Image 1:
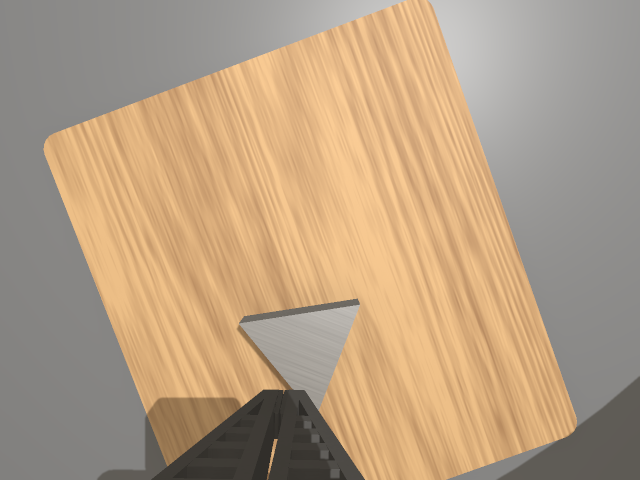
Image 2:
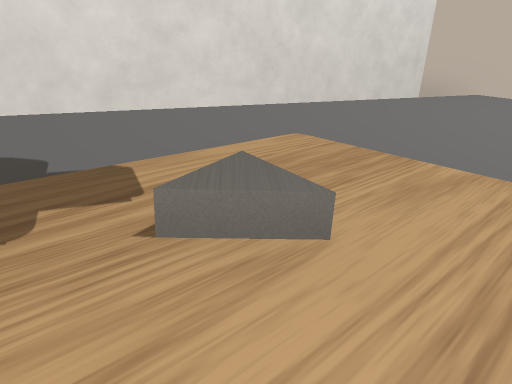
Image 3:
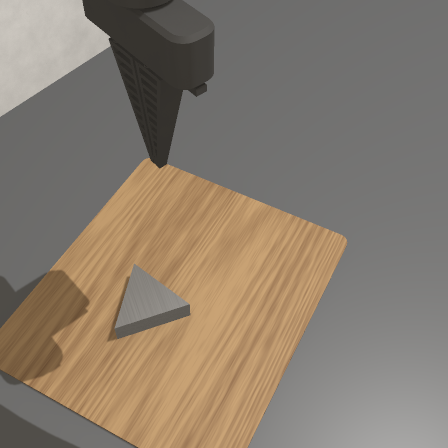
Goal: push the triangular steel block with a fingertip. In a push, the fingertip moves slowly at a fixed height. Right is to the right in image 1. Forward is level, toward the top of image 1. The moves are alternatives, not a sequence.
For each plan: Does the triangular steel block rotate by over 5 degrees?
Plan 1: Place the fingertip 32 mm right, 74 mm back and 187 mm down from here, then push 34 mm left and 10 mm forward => Yes.
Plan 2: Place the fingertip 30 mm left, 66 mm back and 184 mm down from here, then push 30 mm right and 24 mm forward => Yes.
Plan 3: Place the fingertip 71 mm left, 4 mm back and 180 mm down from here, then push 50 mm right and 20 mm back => No.
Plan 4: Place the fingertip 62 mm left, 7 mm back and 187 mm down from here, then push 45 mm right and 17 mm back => No.
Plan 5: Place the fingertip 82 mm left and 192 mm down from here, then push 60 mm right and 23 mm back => No.
